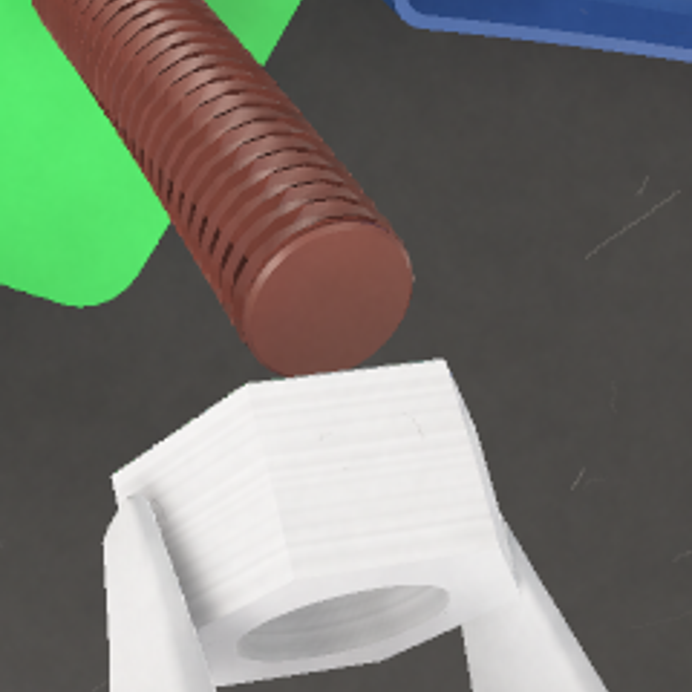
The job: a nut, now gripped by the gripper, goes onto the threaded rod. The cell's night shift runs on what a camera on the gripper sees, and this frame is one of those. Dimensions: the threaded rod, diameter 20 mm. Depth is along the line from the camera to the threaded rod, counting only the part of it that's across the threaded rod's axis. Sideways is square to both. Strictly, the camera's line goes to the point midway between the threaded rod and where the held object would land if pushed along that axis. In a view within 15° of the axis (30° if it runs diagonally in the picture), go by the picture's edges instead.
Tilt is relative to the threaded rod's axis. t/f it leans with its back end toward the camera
false
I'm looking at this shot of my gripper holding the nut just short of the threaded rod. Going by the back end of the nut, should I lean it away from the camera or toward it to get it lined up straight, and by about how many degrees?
Toward the camera, 20°
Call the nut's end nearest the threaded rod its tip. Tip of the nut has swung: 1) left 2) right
2
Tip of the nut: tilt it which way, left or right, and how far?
14° to the left
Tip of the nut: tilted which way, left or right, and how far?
14° to the right
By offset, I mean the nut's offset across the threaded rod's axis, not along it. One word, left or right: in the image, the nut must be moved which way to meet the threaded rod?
right
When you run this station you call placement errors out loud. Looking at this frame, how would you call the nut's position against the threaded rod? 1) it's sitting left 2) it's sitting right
1
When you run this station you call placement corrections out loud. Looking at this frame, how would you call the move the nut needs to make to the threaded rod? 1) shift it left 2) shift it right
2
